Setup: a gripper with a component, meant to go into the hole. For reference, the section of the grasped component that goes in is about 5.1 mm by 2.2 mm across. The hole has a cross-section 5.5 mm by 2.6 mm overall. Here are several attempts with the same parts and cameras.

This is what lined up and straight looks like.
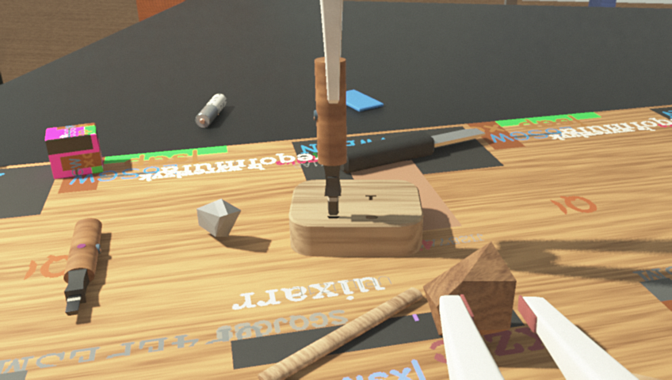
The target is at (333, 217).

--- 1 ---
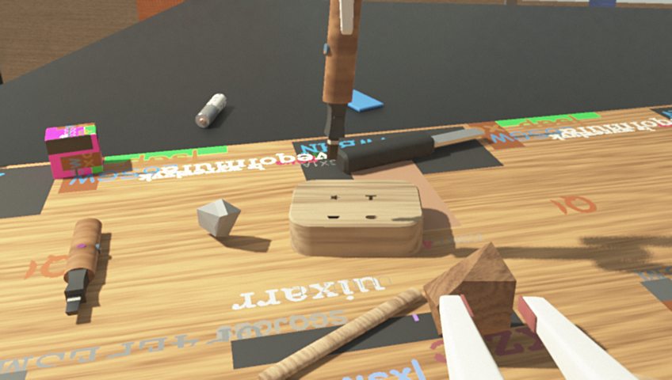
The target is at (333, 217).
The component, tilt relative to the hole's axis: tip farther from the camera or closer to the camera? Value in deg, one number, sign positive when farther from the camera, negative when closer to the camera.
-3.3
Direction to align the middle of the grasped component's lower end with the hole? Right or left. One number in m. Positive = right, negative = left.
-0.0001

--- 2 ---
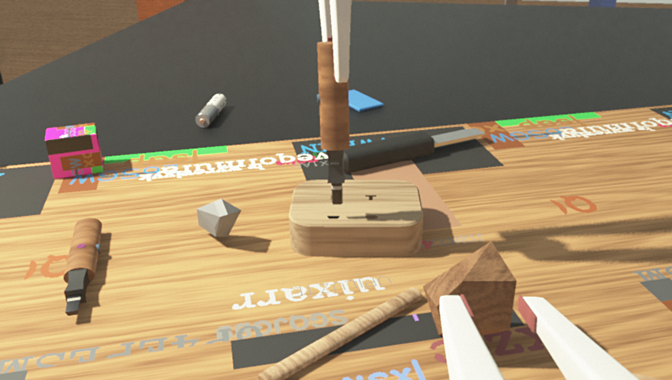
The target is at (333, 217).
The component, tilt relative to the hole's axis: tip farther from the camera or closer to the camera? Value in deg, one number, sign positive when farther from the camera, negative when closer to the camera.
-7.8
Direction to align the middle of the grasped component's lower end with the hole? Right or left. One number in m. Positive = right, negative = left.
-0.0018

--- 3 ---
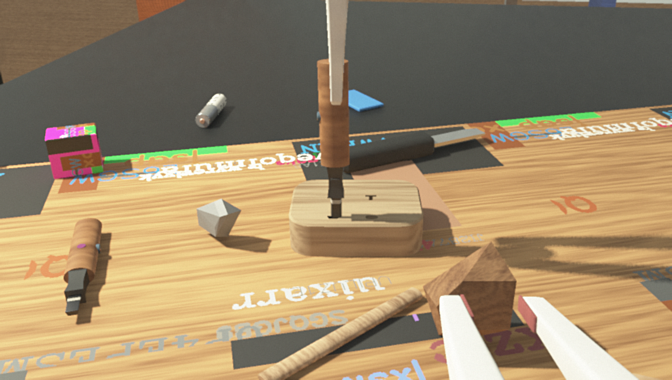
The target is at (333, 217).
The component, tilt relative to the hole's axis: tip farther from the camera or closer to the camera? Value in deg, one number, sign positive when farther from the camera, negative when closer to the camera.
-2.2
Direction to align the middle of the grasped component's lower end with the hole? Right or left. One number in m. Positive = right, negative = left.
-0.0014

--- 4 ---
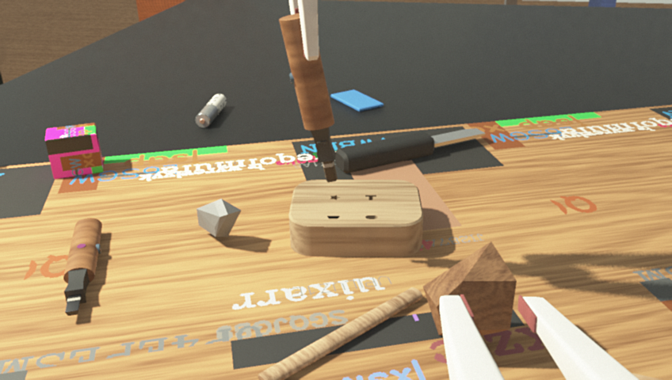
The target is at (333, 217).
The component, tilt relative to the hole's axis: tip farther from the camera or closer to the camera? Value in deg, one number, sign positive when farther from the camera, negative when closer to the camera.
1.1
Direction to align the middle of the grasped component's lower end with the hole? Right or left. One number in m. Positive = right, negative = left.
0.0004
